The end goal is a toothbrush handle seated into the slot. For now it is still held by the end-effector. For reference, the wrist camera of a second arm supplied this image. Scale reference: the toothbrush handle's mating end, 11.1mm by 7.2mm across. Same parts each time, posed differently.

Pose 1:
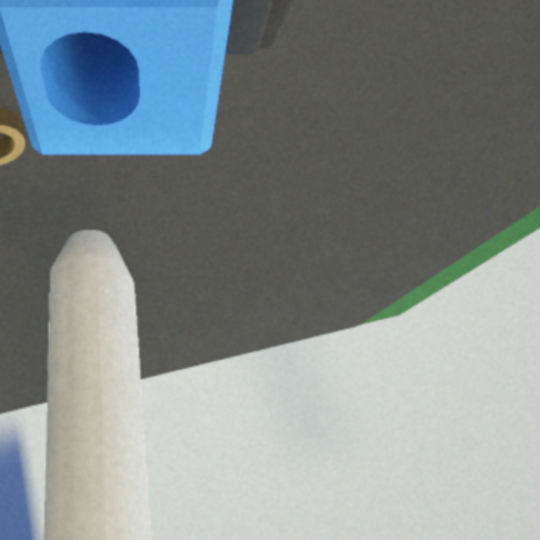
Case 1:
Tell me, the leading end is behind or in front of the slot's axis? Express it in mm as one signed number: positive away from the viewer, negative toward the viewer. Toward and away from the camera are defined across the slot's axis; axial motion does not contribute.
0
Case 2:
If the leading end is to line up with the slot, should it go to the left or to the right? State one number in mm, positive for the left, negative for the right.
2
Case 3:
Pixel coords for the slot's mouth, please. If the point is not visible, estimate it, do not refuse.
(91, 83)
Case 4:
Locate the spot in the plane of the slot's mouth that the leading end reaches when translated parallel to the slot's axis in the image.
(104, 85)

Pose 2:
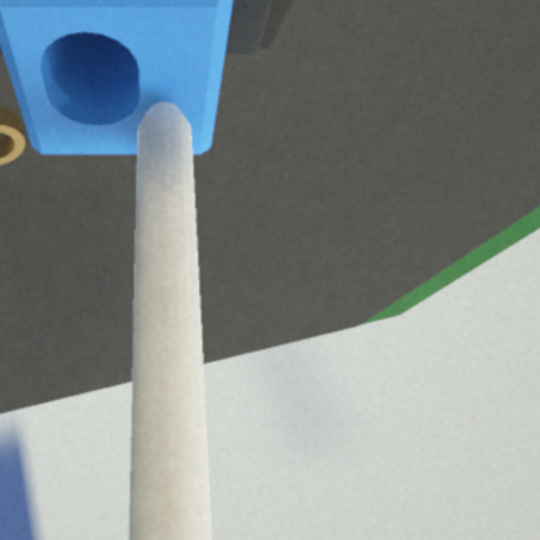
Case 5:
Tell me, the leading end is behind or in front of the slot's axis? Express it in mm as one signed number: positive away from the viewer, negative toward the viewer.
6
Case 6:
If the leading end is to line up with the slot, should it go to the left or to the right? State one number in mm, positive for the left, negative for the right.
10
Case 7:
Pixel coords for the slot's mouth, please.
(91, 83)
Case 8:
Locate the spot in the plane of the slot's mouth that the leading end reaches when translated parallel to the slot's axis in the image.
(163, 117)

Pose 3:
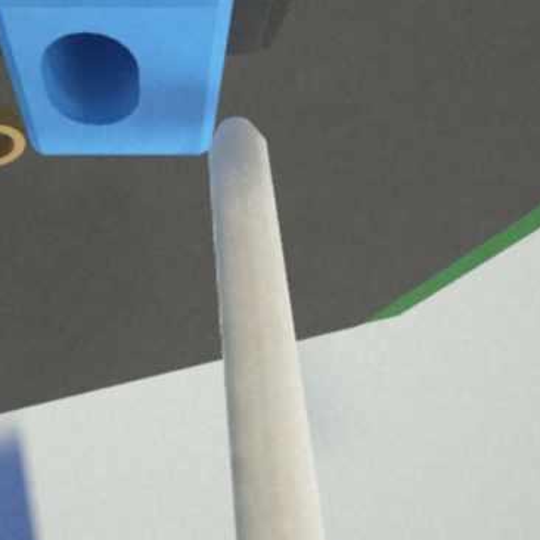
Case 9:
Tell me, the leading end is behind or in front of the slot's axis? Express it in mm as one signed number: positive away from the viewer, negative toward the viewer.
5
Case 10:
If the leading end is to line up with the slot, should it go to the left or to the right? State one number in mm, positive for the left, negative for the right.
19
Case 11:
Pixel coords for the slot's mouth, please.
(91, 83)
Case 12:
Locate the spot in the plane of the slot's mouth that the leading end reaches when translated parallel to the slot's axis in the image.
(231, 108)

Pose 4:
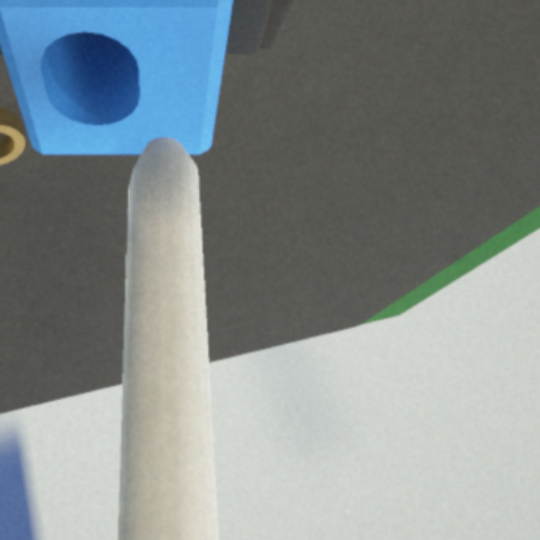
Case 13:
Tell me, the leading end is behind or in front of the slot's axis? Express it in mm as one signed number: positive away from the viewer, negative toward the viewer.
-1
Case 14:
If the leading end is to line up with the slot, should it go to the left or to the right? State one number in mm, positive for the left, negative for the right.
9
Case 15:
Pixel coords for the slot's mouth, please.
(91, 83)
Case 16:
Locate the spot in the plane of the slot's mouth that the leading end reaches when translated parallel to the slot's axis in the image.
(160, 82)

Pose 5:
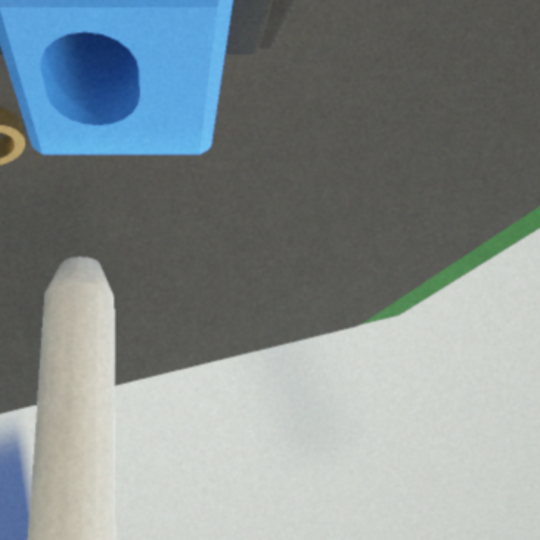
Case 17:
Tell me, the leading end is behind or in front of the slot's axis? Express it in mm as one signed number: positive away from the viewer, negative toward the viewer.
5
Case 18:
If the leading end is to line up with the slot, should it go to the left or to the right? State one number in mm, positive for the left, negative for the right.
1
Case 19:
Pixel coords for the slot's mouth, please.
(91, 83)
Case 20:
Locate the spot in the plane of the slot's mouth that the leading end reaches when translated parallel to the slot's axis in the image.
(94, 108)

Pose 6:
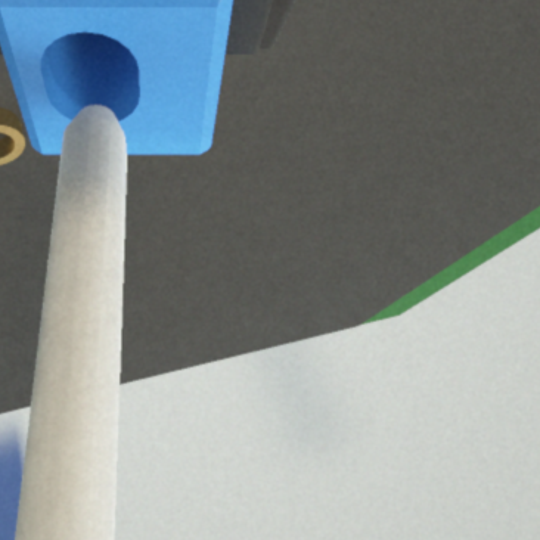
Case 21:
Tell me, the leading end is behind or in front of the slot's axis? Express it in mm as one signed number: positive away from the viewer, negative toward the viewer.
0
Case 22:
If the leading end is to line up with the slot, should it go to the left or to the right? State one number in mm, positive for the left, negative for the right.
1
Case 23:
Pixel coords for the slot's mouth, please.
(91, 83)
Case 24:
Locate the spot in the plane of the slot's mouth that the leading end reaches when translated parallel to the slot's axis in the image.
(101, 83)

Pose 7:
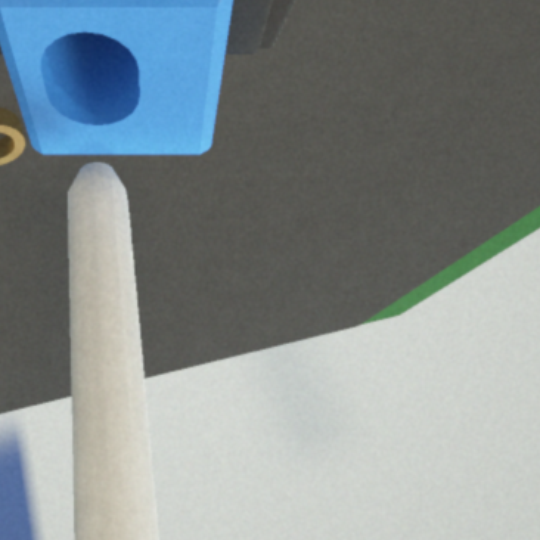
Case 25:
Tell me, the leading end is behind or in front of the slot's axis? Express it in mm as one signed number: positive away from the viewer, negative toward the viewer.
6
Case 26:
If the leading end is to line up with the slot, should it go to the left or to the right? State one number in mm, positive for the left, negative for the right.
2
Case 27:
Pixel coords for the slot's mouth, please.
(91, 83)
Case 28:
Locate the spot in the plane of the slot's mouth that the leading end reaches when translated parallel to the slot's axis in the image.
(101, 117)

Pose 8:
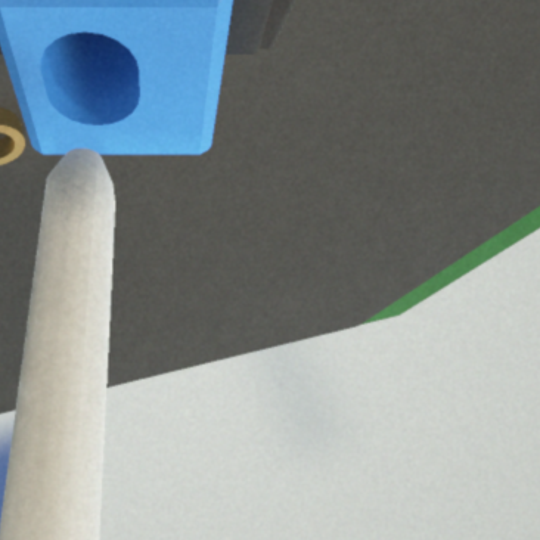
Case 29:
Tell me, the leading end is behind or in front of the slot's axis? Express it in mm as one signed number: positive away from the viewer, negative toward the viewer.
0
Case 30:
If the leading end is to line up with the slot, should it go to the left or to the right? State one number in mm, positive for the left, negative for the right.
0
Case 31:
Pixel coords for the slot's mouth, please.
(91, 83)
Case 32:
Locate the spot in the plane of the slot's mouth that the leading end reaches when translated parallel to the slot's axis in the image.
(91, 83)
